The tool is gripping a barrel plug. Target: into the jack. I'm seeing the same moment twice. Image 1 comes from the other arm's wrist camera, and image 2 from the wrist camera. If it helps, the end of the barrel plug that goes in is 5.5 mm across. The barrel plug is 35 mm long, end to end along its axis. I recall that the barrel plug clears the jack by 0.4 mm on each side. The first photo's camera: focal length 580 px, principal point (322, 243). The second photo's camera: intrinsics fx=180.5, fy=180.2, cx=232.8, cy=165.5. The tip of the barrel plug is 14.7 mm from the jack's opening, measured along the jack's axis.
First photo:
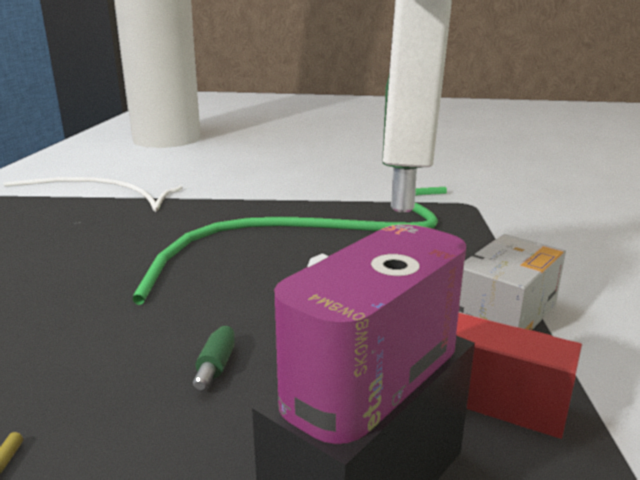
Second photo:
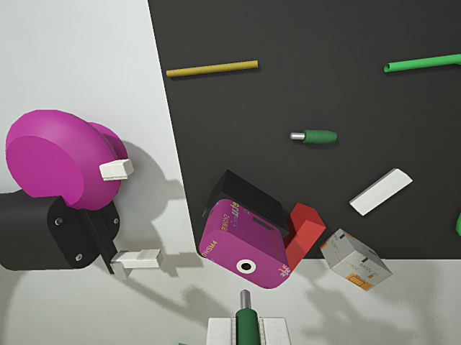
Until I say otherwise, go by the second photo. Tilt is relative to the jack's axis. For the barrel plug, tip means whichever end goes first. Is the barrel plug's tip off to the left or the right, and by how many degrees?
The left, 4°

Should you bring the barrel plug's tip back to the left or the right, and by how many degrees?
The right, 4°

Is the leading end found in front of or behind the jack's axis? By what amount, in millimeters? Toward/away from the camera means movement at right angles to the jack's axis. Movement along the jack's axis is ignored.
Behind, 0.9 mm

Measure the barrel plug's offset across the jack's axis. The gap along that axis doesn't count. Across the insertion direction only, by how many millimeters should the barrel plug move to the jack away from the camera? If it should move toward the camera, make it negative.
-0.9 mm

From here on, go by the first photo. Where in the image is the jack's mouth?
(395, 264)

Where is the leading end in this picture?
(402, 209)

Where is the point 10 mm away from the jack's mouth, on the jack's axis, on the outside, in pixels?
(397, 227)

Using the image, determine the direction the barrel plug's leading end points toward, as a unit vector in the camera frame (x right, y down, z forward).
[-0.01, 0.94, 0.34]

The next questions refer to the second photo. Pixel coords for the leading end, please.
(244, 291)

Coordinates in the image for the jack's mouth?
(246, 266)

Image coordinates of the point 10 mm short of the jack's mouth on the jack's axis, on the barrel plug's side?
(246, 282)

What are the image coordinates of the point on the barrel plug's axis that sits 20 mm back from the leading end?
(247, 338)

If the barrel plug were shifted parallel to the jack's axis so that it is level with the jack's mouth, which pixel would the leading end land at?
(245, 267)

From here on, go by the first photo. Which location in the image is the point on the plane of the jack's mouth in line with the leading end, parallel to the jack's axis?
(399, 265)
